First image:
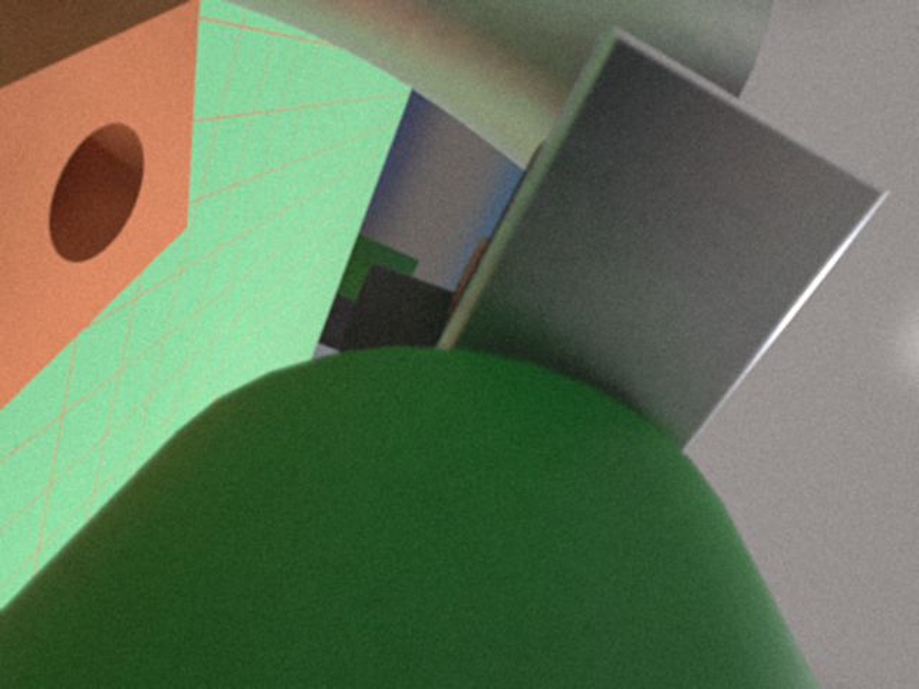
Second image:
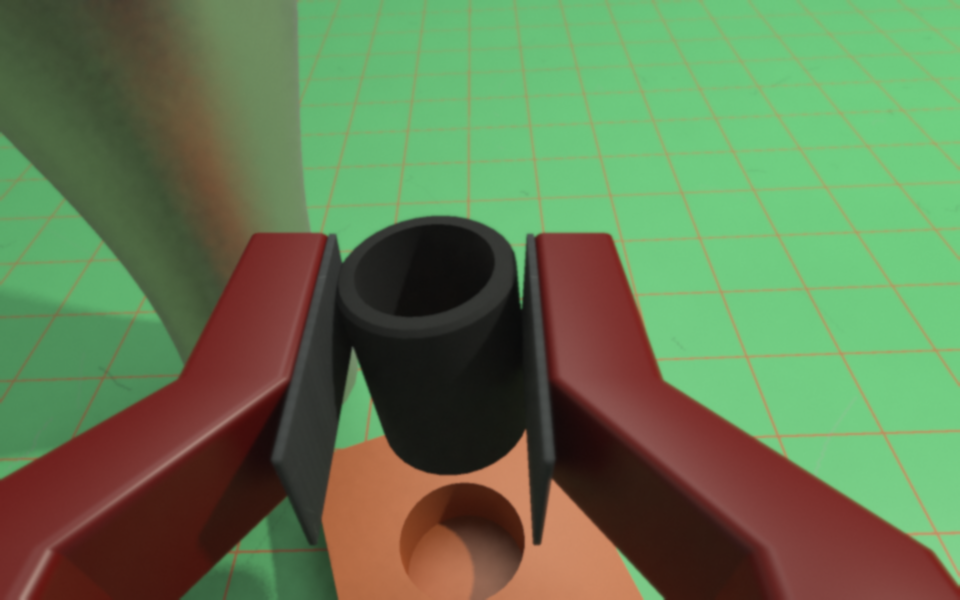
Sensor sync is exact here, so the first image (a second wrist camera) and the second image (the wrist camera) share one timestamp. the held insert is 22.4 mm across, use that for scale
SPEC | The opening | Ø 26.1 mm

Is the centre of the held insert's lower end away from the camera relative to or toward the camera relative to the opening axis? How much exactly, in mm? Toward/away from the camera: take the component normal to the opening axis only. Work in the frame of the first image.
toward, 1.4 mm
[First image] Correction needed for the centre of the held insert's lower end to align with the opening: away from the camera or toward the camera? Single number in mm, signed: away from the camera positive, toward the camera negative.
1.4
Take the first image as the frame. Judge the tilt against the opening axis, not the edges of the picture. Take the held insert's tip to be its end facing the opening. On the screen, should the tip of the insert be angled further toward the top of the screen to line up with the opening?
Yes
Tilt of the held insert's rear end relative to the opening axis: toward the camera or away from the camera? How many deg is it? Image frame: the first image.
0°
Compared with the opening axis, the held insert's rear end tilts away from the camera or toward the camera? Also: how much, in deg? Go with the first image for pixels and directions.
0°
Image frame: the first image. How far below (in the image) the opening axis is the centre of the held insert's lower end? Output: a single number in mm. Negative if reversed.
2.9
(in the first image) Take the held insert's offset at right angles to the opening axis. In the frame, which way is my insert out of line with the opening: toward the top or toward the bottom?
bottom
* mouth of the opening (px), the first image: [101, 194]
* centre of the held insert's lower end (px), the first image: [354, 320]
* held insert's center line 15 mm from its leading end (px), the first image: [430, 346]
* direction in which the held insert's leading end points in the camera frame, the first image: [-0.94, -0.32, -0.14]
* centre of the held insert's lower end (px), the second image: [456, 410]
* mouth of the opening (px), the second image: [462, 539]
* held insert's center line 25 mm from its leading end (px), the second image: [429, 288]
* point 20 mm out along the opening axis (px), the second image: [455, 491]
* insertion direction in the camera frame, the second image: [0.04, 0.71, 0.70]
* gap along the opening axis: 48.9 mm
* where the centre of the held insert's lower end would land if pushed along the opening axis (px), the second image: [472, 550]
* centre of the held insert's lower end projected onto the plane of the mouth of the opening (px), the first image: [90, 208]
